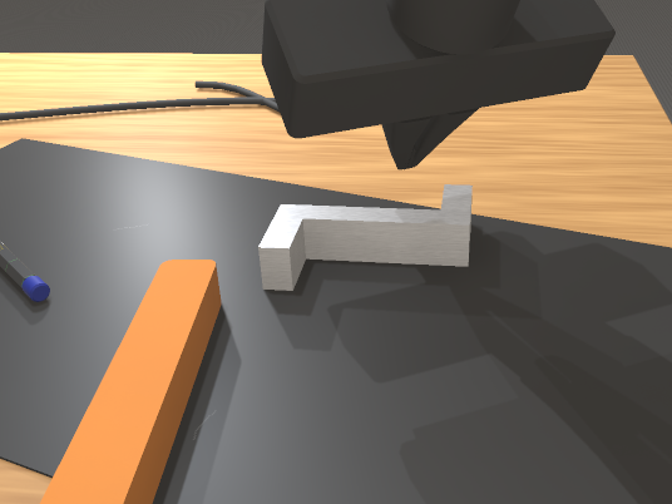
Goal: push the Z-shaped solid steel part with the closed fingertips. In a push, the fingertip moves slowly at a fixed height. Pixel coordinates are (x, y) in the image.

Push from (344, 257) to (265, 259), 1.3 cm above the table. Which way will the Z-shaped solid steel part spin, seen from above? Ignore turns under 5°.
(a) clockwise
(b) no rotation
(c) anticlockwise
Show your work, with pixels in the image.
In the image, it goes mostly left.
The center of mass is at (372, 234).
The push's line passes below the center of mass.
Pushing left, below the center of mass, turns it clockwise.
Answer: a
